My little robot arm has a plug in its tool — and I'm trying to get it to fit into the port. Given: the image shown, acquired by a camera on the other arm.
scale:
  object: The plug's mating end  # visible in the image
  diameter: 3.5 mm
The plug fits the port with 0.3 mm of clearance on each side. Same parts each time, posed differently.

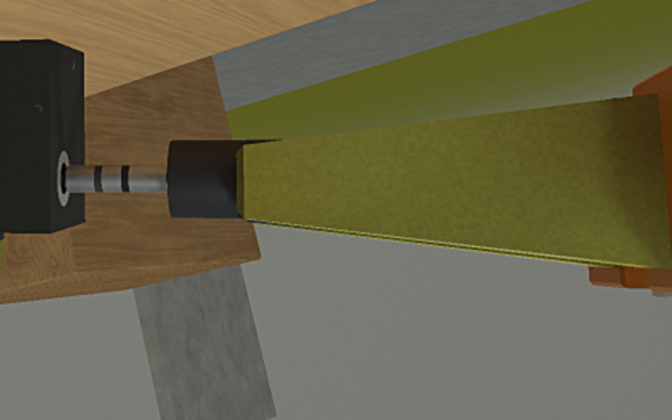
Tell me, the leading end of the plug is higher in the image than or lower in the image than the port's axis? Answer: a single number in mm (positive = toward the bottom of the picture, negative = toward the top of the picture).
0
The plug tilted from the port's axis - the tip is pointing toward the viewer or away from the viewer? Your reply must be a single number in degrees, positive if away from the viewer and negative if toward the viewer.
0
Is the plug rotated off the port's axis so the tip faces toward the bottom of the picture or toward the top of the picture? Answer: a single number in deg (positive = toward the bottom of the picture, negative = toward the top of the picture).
0

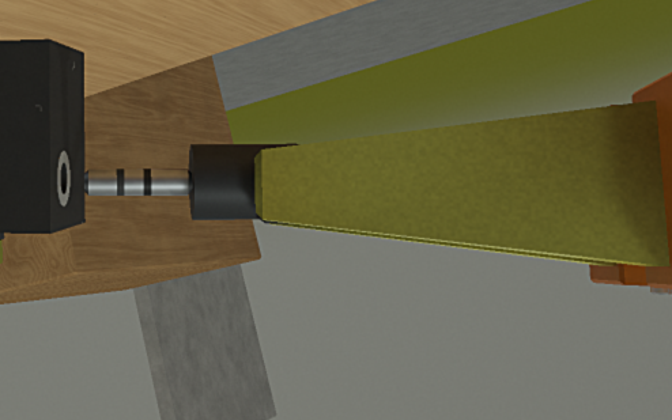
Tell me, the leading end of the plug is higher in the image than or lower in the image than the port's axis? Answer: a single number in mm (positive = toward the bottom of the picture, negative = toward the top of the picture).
1
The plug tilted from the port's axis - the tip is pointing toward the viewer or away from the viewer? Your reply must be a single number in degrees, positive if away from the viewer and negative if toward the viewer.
-11
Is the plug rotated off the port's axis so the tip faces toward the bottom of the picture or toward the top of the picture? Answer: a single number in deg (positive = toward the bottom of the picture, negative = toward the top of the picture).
0

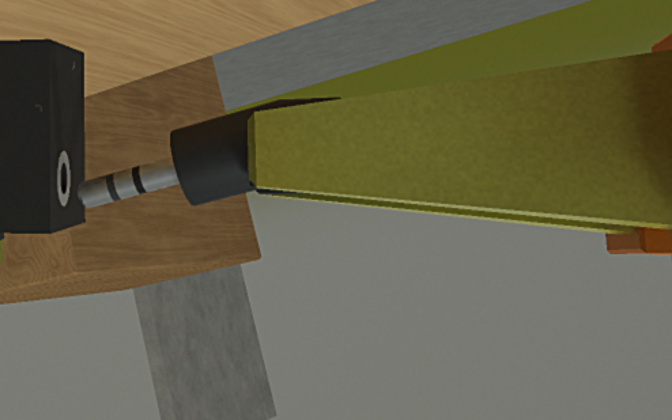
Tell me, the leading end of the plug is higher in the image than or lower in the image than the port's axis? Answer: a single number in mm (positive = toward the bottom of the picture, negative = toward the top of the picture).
2
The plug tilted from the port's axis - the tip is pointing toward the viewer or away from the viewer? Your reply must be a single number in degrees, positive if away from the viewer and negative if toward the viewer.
6
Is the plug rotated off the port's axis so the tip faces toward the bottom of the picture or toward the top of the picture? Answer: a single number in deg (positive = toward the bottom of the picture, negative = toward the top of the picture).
15

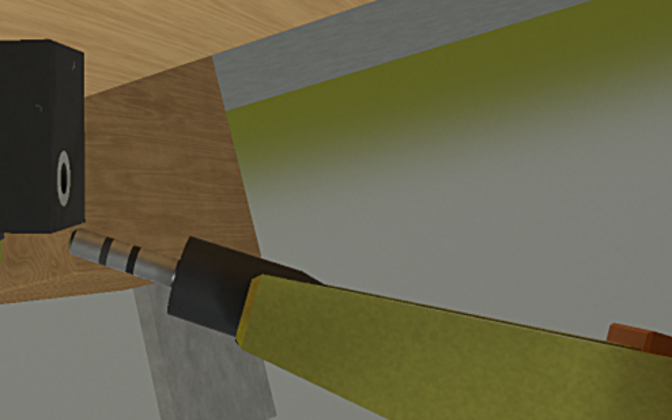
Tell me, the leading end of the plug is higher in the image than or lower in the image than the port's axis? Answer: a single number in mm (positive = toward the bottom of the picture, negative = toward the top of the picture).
8
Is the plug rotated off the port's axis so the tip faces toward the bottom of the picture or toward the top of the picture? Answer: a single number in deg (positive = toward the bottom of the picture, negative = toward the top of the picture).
-17

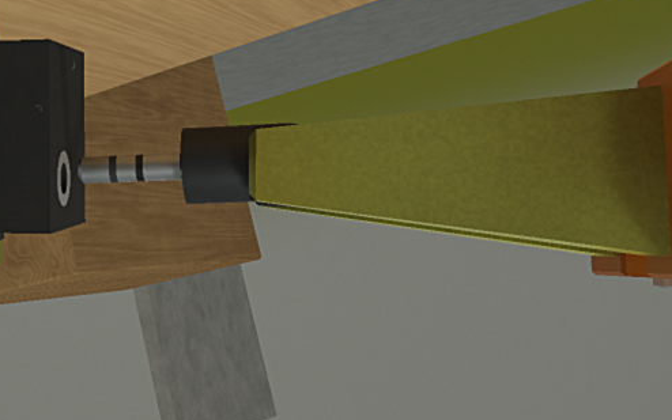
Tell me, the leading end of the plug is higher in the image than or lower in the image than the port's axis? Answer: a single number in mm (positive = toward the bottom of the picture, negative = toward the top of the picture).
-1
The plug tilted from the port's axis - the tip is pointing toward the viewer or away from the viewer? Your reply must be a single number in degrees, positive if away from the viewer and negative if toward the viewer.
-1
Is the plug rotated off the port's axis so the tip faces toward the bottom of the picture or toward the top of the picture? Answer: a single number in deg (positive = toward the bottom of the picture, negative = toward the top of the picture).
3

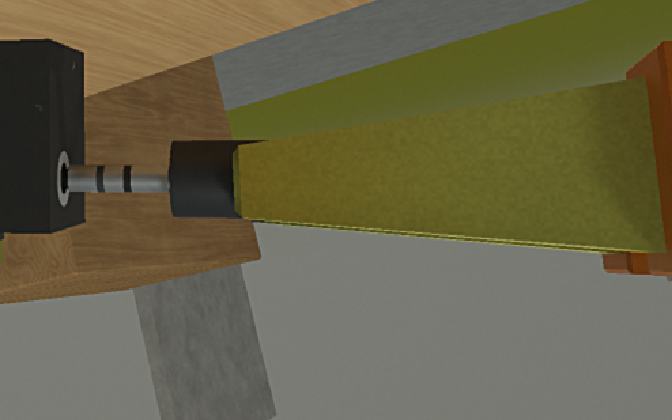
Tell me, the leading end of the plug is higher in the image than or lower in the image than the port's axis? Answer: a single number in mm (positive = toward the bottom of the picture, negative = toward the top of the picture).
0
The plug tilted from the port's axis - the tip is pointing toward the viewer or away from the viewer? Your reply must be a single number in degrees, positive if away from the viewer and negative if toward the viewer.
-1
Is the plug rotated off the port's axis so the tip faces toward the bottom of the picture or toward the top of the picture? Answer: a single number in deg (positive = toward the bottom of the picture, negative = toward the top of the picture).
0

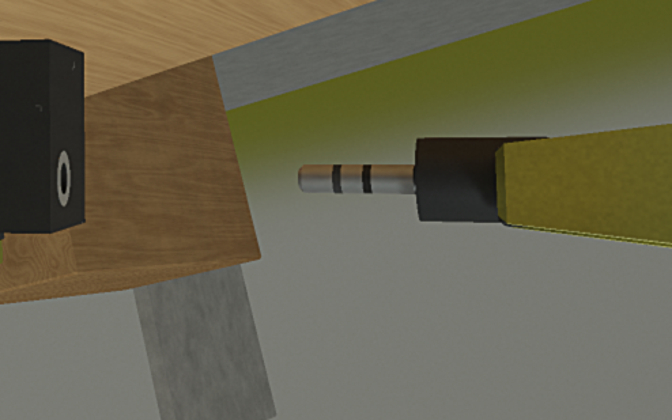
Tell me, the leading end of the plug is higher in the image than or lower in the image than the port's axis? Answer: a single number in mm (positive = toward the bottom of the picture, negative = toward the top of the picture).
0
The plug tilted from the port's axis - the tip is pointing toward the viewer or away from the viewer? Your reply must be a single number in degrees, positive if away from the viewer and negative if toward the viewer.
10
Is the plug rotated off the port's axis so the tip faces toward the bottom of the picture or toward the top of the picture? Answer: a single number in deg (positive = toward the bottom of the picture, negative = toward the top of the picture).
0

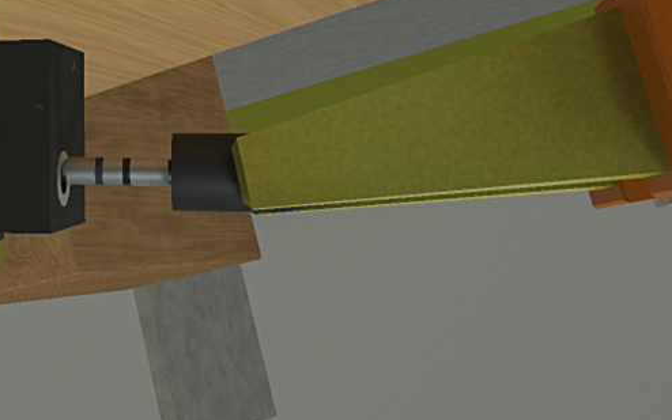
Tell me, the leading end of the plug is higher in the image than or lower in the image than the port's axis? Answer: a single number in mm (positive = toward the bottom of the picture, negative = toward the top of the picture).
-1
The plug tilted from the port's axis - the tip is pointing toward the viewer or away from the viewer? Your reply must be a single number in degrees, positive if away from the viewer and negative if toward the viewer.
-5
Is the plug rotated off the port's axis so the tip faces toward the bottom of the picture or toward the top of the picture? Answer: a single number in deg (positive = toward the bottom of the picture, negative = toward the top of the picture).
0
